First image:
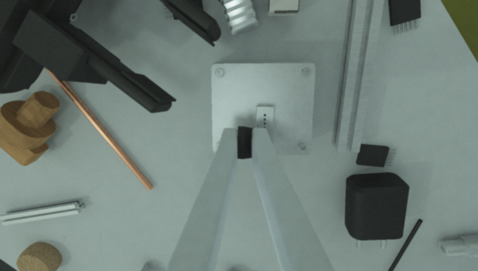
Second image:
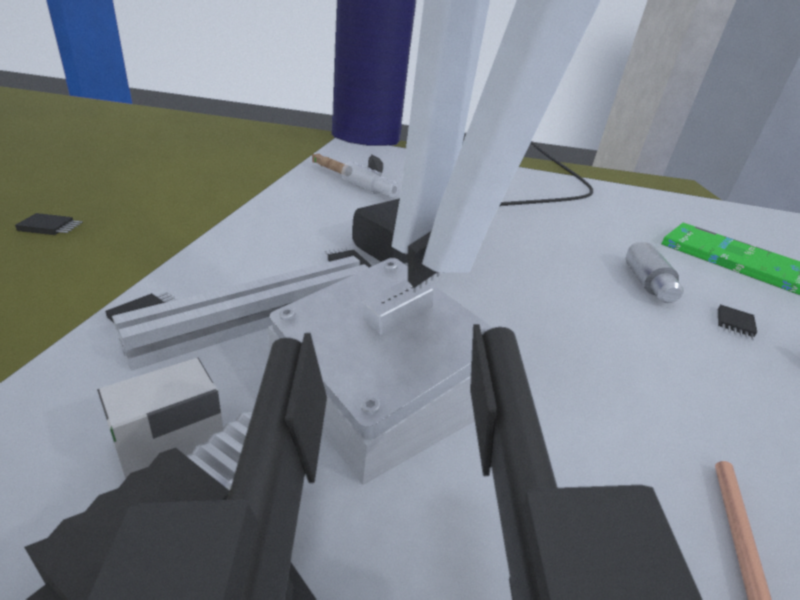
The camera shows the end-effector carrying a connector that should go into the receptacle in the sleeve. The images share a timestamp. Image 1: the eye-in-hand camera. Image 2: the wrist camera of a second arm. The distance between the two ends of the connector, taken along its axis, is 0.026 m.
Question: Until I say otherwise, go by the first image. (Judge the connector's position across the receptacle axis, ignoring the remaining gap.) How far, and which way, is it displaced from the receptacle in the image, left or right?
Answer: 5 mm left
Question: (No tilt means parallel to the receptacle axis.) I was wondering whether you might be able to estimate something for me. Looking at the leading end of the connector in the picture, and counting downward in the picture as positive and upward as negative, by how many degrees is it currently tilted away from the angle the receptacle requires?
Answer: +12°
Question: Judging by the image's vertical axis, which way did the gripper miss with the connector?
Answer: Down
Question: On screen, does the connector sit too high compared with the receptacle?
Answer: No
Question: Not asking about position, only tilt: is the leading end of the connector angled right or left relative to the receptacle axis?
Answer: Right
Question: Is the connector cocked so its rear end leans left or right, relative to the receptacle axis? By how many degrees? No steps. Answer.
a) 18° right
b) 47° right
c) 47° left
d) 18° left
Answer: d
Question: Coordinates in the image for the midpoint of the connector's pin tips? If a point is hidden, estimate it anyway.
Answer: (256, 143)
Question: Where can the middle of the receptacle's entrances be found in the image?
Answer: (264, 125)
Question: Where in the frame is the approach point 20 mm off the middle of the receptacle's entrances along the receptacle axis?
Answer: (265, 131)
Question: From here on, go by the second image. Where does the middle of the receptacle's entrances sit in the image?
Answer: (398, 294)
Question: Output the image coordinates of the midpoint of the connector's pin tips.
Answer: (429, 281)
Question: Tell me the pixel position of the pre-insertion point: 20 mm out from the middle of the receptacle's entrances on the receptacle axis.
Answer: (395, 244)
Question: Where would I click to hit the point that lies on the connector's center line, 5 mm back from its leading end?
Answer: (429, 273)
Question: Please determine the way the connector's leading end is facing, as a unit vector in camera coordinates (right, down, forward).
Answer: [0.01, 0.49, 0.87]
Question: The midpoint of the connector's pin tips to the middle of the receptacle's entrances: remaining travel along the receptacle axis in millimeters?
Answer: 3 mm
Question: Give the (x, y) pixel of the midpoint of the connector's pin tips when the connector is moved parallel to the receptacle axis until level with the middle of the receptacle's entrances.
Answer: (429, 289)
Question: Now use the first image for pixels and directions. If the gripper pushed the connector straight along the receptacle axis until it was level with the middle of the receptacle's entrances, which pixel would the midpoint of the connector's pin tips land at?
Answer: (256, 142)
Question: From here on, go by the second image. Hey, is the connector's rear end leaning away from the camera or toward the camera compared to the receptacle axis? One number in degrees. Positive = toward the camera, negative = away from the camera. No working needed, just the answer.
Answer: +21
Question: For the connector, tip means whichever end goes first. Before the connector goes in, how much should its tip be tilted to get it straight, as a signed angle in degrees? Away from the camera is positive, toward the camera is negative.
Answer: -21°
